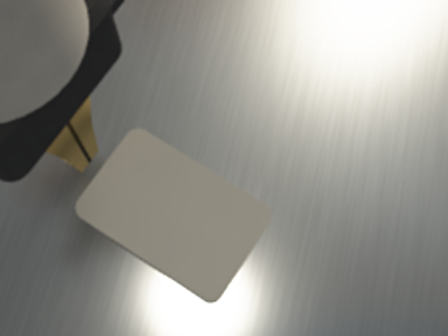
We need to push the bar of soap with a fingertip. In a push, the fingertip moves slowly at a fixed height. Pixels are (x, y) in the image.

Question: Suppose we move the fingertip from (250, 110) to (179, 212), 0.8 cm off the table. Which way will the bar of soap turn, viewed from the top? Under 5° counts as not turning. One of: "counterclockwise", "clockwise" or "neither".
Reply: neither
